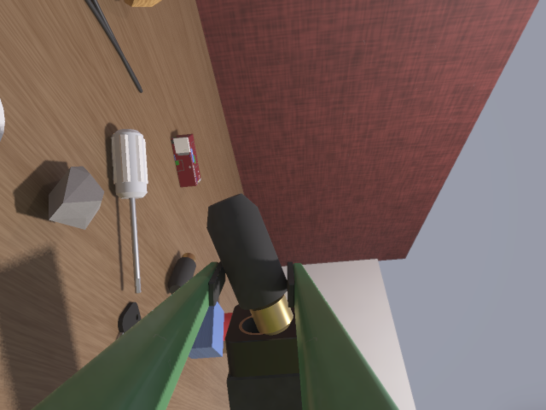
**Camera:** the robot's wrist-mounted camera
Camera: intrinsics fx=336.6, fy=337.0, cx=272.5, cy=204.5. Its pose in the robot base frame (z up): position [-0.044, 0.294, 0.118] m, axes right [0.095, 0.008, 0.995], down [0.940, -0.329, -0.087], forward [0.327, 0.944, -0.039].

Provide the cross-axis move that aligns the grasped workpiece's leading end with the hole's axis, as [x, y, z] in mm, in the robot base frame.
[2.7, 15.5, -8.8]
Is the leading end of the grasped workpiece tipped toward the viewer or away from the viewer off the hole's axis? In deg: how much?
3° toward
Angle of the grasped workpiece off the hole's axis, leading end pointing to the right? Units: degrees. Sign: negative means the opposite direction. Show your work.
Leading end at (277, 327)
50 mm back along its center line: (228, 208)
If it were straight, that would be at (265, 200)
The difference has a component of 37.5 px to the left
At about 2.72 px/mm, that's 37.5 / 2.72 = 13.8 mm
Its tail end leans asin(13.8 / 50) = 16° that way, so its leading end points to the right
Final answer: 16
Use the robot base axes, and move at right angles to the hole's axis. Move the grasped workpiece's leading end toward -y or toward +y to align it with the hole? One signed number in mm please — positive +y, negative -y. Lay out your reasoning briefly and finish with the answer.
Move to the right ≈ -7.3 mm, along [0.02, 0.09, 1.00]
Move away from the viewer ≈ 16.5 mm, along [0.17, 0.98, -0.09]
y: -7.3 × 0.09 + 16.5 × 0.98 = 15.5 mm
Final answer: 15.5
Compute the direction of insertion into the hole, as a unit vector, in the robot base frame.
[0.98, -0.17, 0.00]
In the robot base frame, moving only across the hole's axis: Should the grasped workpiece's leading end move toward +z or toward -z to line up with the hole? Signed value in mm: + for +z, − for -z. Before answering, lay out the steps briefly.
Move to the right ≈ -7.3 mm, along [0.02, 0.09, 1.00]
Move away from the viewer ≈ 16.5 mm, along [0.17, 0.98, -0.09]
z: -7.3 × 1.0 + 16.5 × -0.09 = -8.8 mm
Final answer: -8.8
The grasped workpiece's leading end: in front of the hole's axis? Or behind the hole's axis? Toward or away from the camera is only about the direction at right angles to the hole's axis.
In front
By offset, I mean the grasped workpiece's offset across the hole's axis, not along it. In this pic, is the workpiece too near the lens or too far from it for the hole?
Too near
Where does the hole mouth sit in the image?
(259, 323)
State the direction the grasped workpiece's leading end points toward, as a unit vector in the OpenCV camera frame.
[0.37, 0.92, 0.12]
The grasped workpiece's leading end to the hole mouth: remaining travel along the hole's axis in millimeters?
6.5 mm
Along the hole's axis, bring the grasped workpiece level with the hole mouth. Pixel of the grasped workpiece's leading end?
(279, 342)
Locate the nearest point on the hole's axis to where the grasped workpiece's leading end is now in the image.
(257, 309)
